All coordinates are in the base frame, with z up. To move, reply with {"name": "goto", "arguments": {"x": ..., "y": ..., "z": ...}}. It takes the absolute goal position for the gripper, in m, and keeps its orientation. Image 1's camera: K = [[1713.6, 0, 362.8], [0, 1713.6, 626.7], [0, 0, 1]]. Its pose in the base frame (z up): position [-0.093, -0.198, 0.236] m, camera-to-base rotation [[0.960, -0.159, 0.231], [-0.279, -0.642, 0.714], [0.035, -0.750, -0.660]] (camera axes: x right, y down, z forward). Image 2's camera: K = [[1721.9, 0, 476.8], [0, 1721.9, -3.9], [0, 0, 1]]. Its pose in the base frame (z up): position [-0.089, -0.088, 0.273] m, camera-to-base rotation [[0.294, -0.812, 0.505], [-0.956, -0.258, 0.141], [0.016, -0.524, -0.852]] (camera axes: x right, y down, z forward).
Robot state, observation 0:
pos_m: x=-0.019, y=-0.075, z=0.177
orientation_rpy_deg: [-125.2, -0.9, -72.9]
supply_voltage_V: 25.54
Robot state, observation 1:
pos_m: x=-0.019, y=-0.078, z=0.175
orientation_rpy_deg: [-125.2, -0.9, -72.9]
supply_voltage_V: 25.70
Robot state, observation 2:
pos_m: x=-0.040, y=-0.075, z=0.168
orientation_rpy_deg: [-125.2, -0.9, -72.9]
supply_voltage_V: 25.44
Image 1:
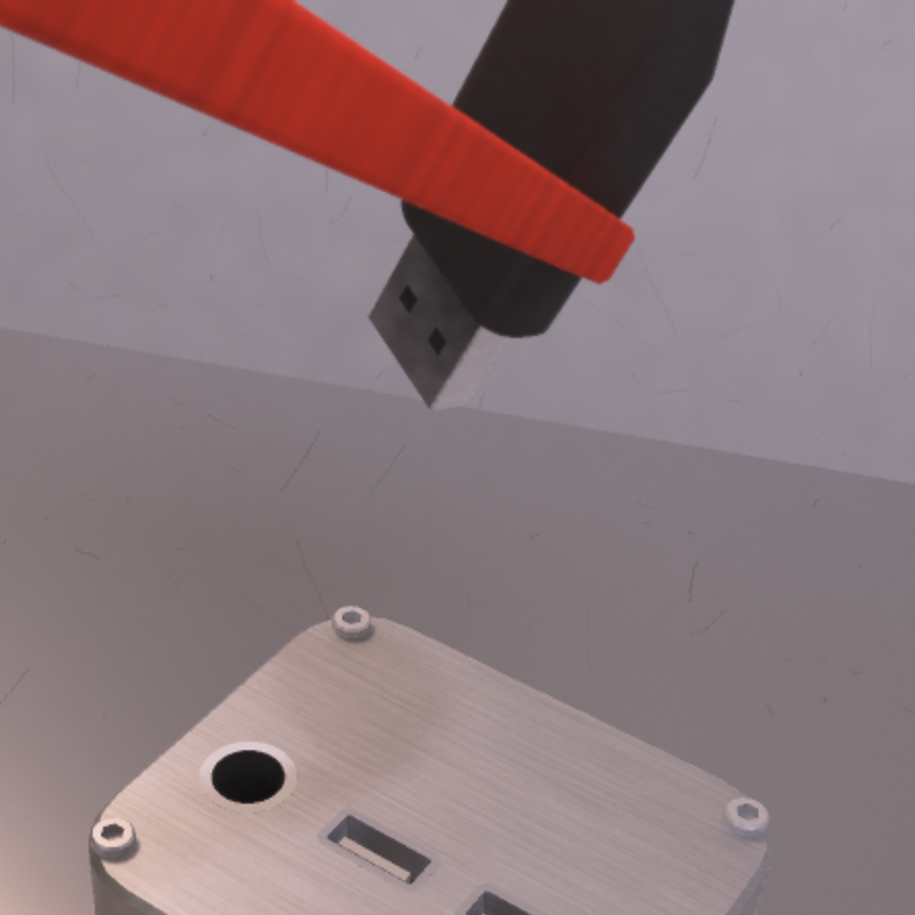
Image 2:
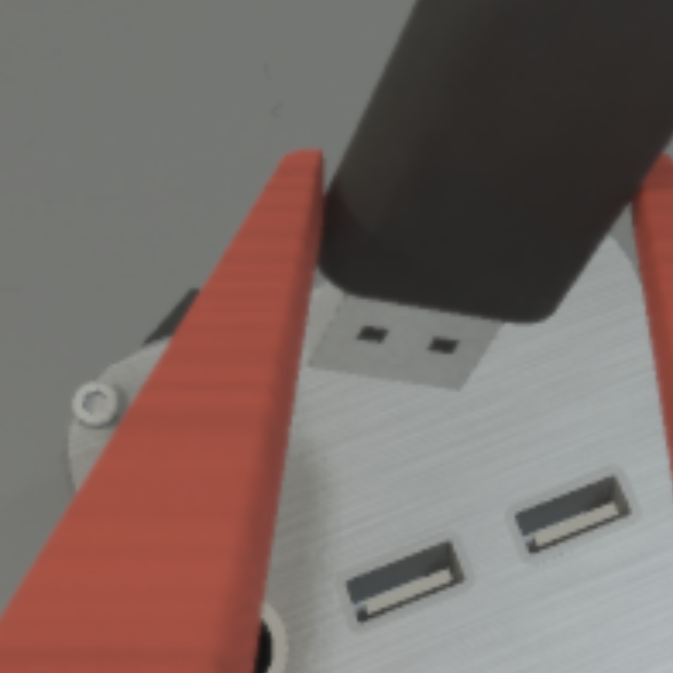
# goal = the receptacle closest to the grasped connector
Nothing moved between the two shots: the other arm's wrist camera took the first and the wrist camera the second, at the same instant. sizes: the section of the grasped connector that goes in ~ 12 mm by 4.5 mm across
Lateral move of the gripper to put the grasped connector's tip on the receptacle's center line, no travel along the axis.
{"name": "goto", "arguments": {"x": -0.041, "y": -0.076, "z": 0.168}}
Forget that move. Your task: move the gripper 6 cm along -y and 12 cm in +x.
{"name": "goto", "arguments": {"x": 0.080, "y": -0.135, "z": 0.168}}
